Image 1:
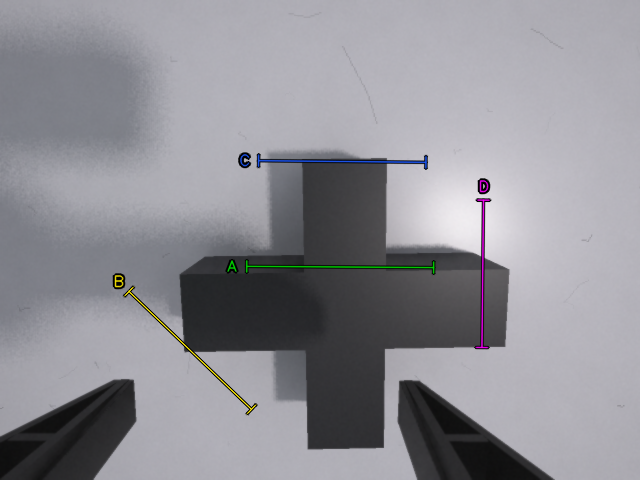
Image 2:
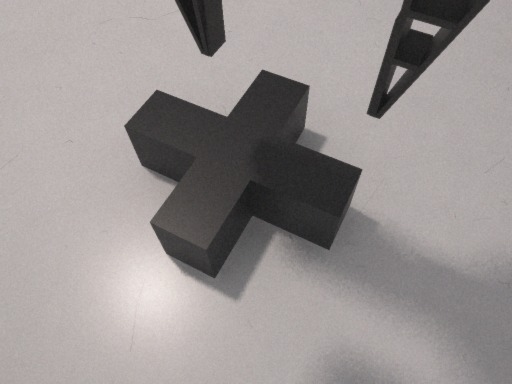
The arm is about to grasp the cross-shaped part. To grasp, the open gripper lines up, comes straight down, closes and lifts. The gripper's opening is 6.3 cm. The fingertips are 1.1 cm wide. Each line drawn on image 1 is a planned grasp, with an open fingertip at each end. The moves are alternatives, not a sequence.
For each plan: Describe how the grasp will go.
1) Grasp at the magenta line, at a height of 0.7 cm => It's held firmly, and lifts cleanly.
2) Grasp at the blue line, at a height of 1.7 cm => It's held firmly, and lifts cleanly.
